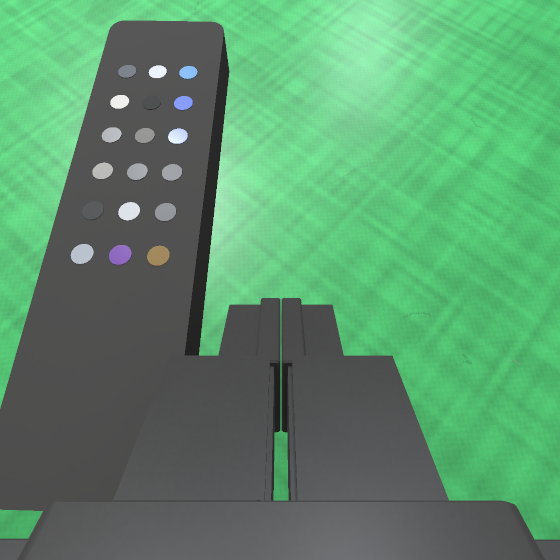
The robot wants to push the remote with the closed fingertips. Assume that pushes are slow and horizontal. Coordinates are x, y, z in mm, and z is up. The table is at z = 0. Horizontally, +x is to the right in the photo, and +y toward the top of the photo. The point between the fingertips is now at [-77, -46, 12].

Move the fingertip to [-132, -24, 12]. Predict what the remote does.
It slides, and turns clockwise by about 30° (seen from above).

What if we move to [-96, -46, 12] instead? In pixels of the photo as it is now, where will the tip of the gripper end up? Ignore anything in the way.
[221, 329]

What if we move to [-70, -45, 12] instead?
[303, 325]

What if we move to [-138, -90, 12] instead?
[52, 489]
